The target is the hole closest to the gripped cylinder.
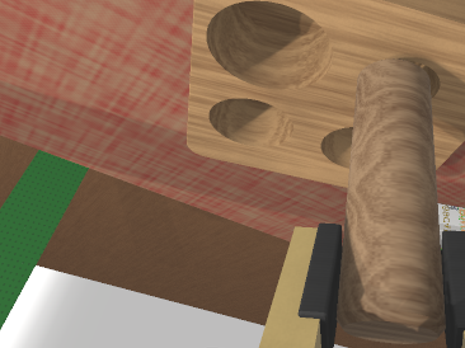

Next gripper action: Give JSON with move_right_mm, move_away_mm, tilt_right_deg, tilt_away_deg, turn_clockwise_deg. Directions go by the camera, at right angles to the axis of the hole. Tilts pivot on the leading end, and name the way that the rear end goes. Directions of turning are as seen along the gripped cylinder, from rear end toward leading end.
{"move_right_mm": 4.2, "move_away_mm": 10.4, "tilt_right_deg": 0, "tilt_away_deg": 0, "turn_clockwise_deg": 0}

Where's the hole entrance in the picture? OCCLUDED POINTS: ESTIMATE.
[403, 84]

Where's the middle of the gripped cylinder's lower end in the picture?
[393, 79]

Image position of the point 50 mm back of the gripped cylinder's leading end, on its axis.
[391, 199]

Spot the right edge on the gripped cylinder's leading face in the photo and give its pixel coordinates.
[424, 80]

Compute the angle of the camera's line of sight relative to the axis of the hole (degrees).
51°

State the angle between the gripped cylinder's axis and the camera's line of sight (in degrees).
50°

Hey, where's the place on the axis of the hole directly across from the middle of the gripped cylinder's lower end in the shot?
[403, 95]

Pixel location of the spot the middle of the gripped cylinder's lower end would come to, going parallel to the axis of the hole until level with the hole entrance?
[393, 68]
